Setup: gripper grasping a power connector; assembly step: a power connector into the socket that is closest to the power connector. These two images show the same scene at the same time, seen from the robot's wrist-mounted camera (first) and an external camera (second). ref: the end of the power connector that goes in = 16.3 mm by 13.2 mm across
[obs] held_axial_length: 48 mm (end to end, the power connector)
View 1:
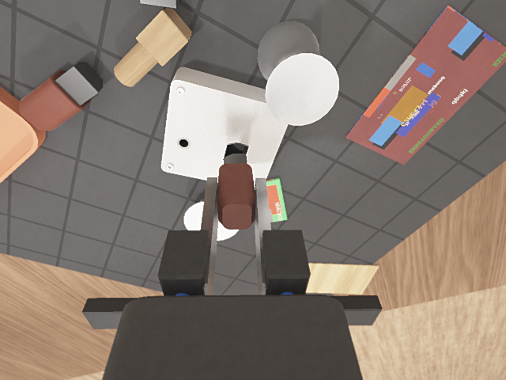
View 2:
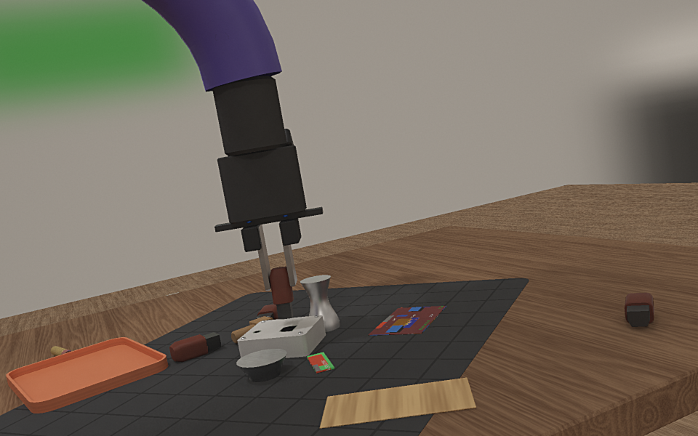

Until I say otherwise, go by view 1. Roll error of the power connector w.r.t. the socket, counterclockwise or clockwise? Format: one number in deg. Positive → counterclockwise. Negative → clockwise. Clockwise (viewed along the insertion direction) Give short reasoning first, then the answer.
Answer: Across its leading end, its midline runs from (224, 165) to (245, 165)
Matched to the socket, that would run from (224, 163) to (245, 167)
So it's rolled about 15° counterclockwise
Final answer: +15
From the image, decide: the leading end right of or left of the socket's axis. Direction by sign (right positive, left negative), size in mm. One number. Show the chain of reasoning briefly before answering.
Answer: Leading end at (235, 165), socket at (235, 154)
Gap along the axis ≈ 11.4 mm
Pushed straight in, it lands at (235, 155)
Its miss has a component of 0.1 px left
Scale that way ≈ 1.59 px/mm
Offset = 0.1 / 1.59 = 0.1 mm
Final answer: -0.1
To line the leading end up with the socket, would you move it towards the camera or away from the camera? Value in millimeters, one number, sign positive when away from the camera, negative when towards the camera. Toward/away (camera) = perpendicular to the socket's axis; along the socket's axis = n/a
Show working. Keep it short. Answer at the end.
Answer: View 1: leading end at (235, 165), socket at (235, 154)
View 2: leading end at (285, 317), socket at (288, 328)
Let g be the gap along the axis, d the offset away from view 1's camera, and s the offset to the right in view 1
s ≈ 0.0 mm
In view 1 it looks 6.4 mm out along the axis: 0.55 g + 0.84 d = 6.4
In view 2 it looks 11.0 mm out along the axis: 0.96 g - 0.26 d - 0.04 s = 11.0
Solving: g = 11.5 mm, d = 0.1 mm
Final answer: -0.1
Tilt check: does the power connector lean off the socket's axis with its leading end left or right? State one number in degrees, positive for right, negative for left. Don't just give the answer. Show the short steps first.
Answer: Leading end at (235, 165)
30 mm back along its center line: (236, 195)
If it were straight, that would be at (234, 198)
The difference has a component of 1.8 px right
At about 1.9 px/mm, that's 1.8 / 1.9 = 0.9 mm
Its tail end leans asin(0.9 / 30) = 2° that way, so its leading end points left
Final answer: -2
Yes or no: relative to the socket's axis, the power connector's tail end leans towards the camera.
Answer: Yes
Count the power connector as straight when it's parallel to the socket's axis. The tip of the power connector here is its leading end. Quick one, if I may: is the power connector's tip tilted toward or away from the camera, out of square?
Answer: Away
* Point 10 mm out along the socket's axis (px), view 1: (235, 164)
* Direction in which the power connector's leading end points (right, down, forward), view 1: [-0.06, -0.60, 0.80]
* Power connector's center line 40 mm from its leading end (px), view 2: (280, 276)
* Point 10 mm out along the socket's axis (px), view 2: (286, 318)
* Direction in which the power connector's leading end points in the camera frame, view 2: [0.14, 0.99, 0.04]
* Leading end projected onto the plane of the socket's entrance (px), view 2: (288, 328)
